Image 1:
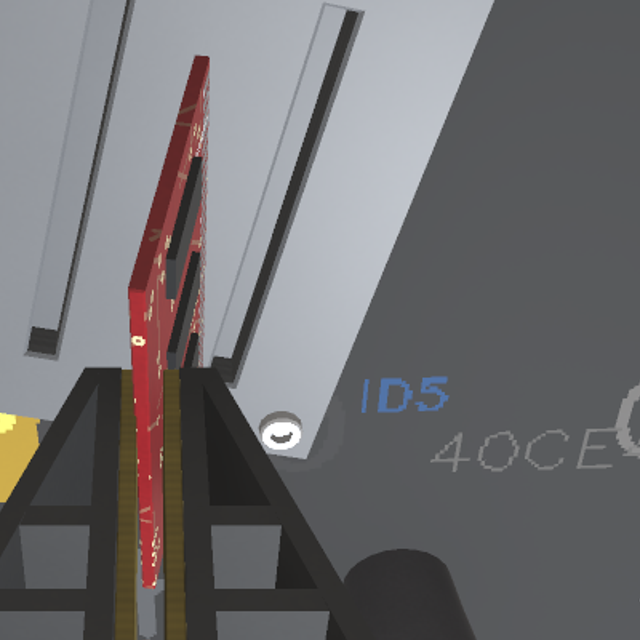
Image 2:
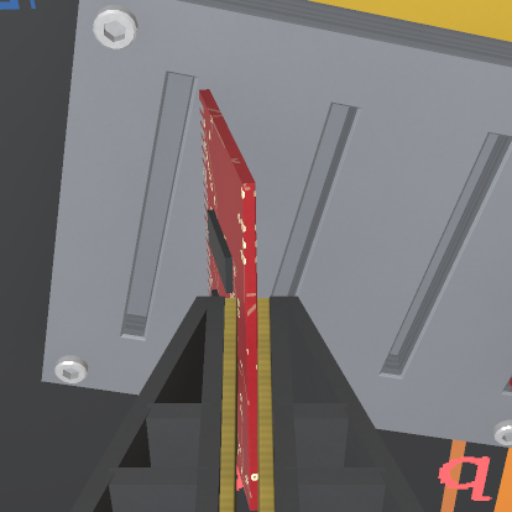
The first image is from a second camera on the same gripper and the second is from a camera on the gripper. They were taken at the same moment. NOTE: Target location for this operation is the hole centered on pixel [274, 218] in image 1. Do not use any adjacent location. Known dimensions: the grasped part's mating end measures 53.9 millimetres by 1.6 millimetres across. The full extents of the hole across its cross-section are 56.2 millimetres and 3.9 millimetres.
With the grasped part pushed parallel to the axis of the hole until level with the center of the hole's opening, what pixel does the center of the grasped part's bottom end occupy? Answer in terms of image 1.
[198, 212]

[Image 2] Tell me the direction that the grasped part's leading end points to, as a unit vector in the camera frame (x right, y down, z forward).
[-0.20, -0.52, 0.83]

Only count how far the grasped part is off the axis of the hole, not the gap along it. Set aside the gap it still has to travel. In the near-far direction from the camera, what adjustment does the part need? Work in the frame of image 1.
Move it farther from the camera.

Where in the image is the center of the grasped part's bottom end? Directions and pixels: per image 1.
[199, 236]

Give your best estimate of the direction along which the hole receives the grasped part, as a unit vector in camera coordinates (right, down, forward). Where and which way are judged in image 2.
[0.00, -0.68, 0.73]

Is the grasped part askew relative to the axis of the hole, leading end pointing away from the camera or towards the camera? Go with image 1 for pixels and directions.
Towards

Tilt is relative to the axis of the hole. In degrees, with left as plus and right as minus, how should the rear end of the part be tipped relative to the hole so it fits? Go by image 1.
-13.0°

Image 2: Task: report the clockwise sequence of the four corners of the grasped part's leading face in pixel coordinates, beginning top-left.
[198, 94], [209, 93], [221, 374], [212, 375]

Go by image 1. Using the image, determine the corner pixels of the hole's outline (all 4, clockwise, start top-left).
[326, 7], [359, 14], [233, 385], [206, 381]

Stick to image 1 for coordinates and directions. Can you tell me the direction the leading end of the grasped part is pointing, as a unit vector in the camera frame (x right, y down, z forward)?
[0.20, -0.77, 0.61]

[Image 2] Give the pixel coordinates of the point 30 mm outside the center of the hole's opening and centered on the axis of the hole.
[139, 350]

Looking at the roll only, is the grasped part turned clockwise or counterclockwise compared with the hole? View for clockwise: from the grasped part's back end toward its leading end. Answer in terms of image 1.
Counterclockwise

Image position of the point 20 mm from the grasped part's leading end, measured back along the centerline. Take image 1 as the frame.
[168, 362]

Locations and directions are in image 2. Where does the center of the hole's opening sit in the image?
[154, 222]

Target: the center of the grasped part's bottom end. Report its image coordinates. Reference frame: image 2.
[210, 246]

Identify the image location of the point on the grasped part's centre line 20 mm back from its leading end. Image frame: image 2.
[233, 310]

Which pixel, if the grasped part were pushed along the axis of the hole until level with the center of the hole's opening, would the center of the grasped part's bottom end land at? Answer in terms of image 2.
[211, 226]
